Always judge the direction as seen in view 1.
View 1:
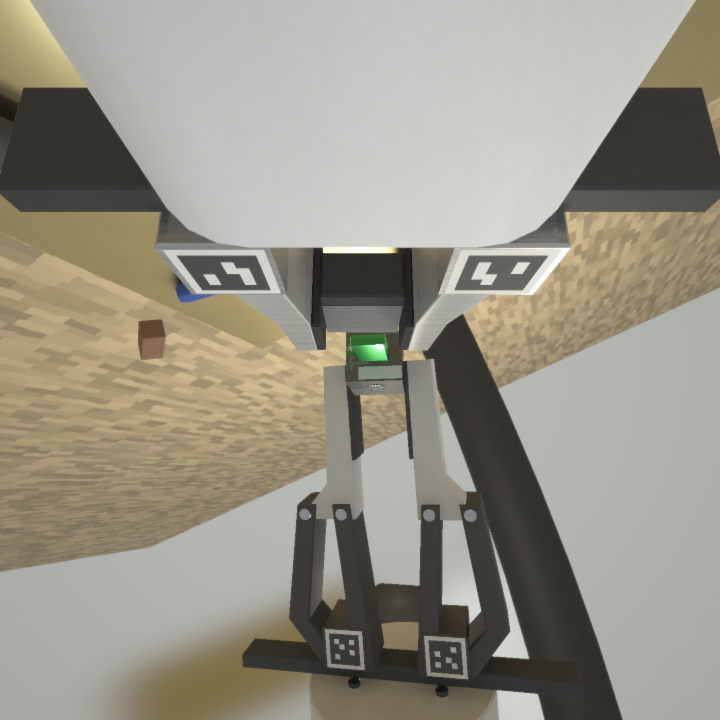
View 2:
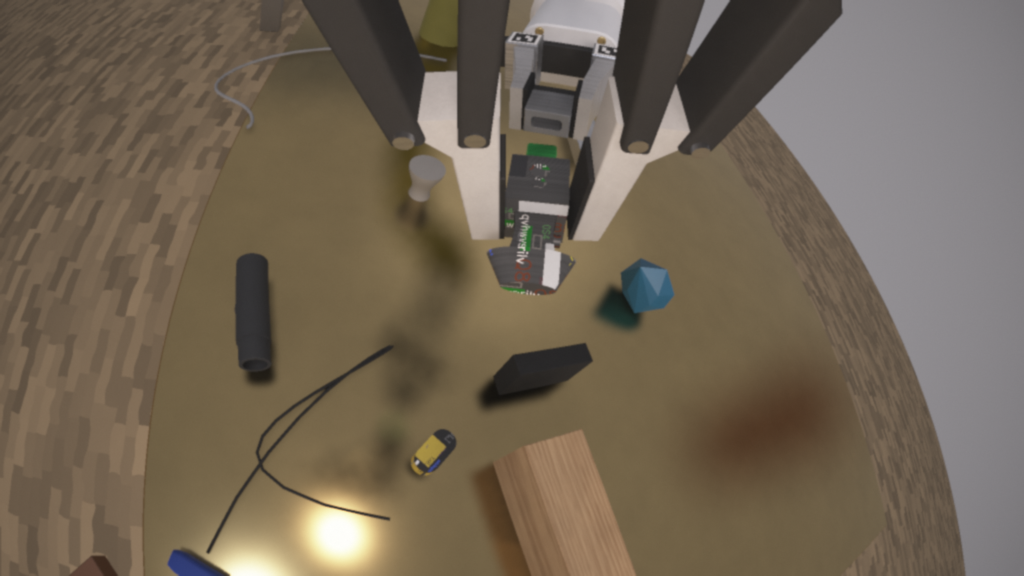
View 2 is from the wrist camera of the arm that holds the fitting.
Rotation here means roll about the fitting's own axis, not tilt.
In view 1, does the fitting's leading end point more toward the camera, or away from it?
toward
